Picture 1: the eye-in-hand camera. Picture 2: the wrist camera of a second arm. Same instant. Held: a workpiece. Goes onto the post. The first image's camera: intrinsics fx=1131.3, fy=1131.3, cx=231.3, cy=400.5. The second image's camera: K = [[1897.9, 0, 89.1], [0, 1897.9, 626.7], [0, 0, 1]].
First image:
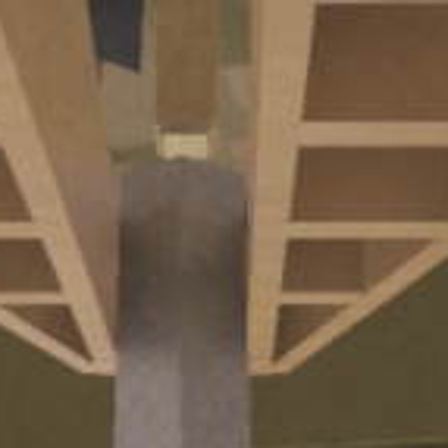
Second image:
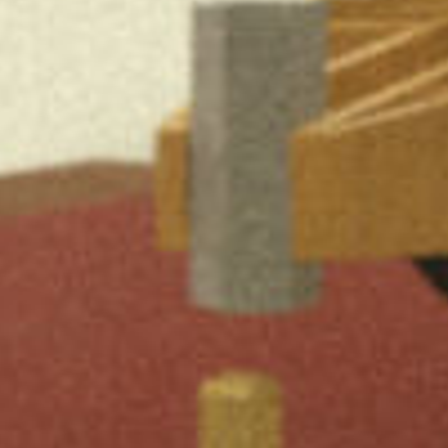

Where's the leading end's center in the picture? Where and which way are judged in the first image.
(183, 190)
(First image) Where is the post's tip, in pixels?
(186, 146)
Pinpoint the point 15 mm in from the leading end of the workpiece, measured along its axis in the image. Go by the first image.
(183, 331)
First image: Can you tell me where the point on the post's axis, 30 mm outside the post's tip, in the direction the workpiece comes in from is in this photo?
(184, 423)
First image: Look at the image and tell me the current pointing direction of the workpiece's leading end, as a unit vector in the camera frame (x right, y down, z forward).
[-0.02, -0.94, 0.35]
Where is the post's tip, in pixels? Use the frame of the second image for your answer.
(239, 378)
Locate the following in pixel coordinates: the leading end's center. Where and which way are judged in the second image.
(255, 302)
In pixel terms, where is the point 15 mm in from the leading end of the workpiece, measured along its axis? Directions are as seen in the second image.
(257, 153)
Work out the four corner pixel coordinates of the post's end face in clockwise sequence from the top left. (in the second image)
(204, 381), (230, 370), (274, 376), (249, 386)
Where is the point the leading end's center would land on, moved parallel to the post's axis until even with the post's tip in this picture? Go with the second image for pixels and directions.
(255, 371)
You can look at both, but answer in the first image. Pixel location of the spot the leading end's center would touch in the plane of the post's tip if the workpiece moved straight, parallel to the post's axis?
(184, 127)
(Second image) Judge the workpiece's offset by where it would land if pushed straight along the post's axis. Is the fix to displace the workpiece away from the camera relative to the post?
No
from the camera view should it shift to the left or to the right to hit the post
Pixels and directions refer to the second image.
to the left
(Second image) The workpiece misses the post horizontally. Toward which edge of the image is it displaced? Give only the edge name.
right
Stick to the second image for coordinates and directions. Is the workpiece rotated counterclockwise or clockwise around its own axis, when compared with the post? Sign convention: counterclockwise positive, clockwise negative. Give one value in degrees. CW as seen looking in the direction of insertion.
0
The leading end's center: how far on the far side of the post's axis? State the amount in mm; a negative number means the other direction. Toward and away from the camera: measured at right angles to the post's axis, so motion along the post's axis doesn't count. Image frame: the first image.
-4
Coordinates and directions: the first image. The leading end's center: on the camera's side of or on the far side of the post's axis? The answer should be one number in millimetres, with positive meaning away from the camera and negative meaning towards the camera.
-4
